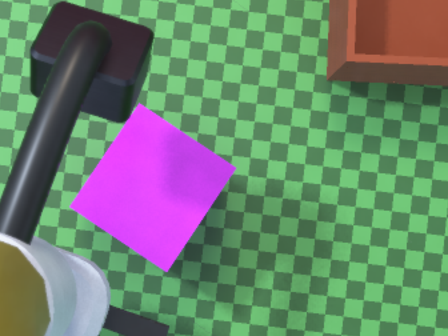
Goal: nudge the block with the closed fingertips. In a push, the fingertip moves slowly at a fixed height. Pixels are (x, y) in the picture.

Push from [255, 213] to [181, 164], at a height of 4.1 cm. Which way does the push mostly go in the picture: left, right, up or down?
left

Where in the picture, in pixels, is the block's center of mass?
[153, 192]

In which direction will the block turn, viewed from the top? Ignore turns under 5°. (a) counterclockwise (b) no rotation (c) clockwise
a
